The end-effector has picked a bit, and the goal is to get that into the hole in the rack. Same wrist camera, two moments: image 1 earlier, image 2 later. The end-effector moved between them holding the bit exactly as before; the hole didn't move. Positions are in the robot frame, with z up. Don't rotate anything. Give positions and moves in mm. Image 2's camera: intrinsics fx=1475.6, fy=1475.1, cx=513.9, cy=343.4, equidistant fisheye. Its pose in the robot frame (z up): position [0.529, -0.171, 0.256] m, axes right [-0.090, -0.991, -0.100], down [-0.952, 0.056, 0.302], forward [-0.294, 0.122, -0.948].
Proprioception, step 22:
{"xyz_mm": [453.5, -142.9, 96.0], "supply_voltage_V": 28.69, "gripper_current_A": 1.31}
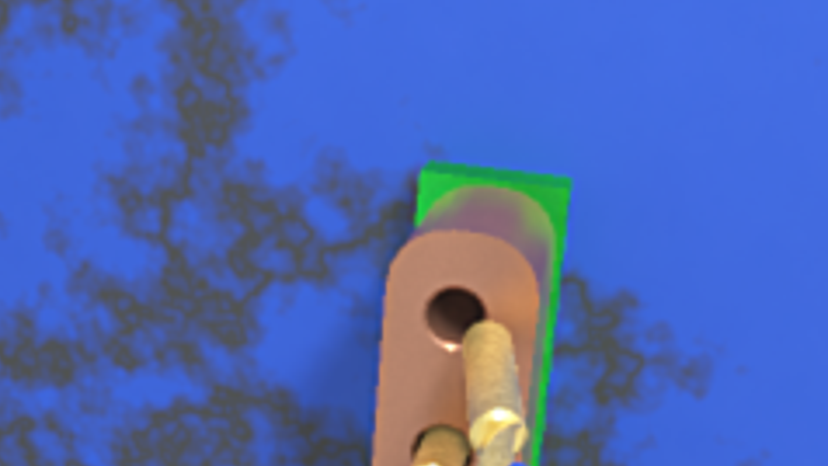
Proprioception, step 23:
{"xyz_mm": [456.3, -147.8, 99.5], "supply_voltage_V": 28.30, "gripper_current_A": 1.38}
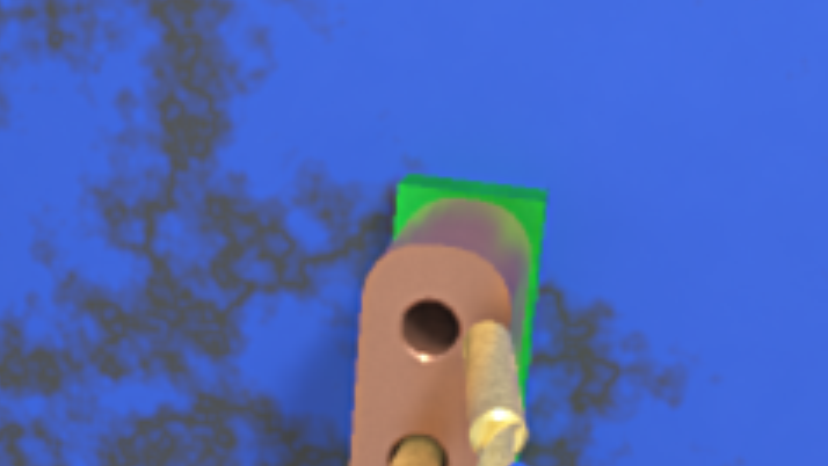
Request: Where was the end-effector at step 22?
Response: [453.5, -142.9, 96.0]
